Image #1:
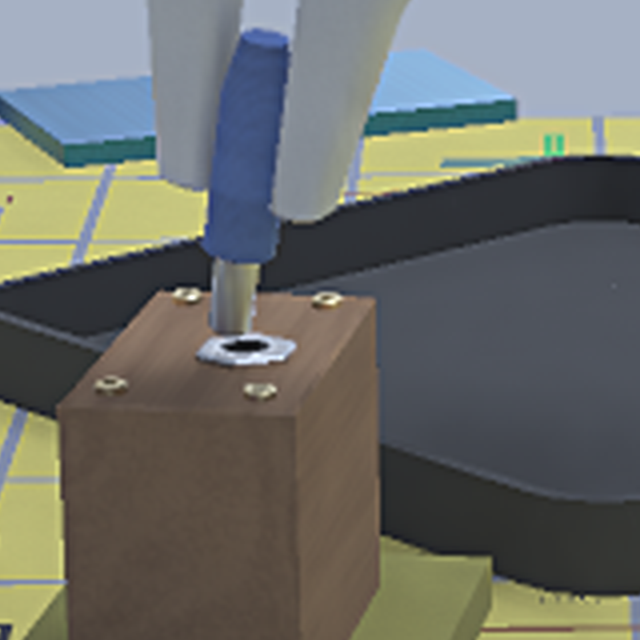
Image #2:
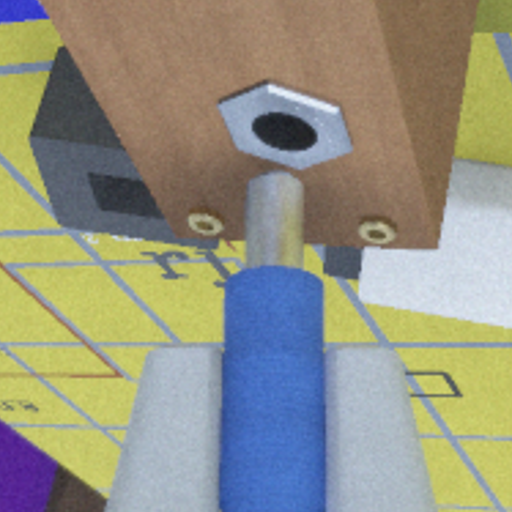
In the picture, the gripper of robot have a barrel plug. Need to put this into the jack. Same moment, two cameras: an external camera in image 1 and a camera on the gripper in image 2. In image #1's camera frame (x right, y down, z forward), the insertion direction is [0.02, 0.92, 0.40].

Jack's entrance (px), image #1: (245, 346)
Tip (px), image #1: (228, 332)
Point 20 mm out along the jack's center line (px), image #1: (240, 190)
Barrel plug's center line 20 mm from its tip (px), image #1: (247, 181)
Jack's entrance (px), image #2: (284, 132)
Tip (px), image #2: (275, 180)
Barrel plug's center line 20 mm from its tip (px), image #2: (273, 379)
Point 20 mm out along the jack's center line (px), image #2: (240, 323)
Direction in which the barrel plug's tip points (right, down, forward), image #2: [-0.01, -0.91, 0.41]
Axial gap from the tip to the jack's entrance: 3.0 mm
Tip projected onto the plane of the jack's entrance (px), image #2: (281, 154)
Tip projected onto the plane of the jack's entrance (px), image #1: (229, 354)
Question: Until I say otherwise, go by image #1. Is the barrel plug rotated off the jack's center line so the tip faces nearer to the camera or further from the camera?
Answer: Further
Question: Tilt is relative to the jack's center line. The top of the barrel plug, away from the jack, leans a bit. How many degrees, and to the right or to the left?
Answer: 8° to the right
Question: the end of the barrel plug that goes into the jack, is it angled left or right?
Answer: left
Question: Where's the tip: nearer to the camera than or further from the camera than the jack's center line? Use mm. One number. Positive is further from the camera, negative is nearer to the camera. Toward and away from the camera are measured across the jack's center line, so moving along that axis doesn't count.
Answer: -3.4
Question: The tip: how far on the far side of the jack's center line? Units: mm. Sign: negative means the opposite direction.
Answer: -3.4
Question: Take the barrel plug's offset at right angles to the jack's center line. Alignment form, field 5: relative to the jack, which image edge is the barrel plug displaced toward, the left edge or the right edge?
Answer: Left edge
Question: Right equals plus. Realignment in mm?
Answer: 2.1 mm
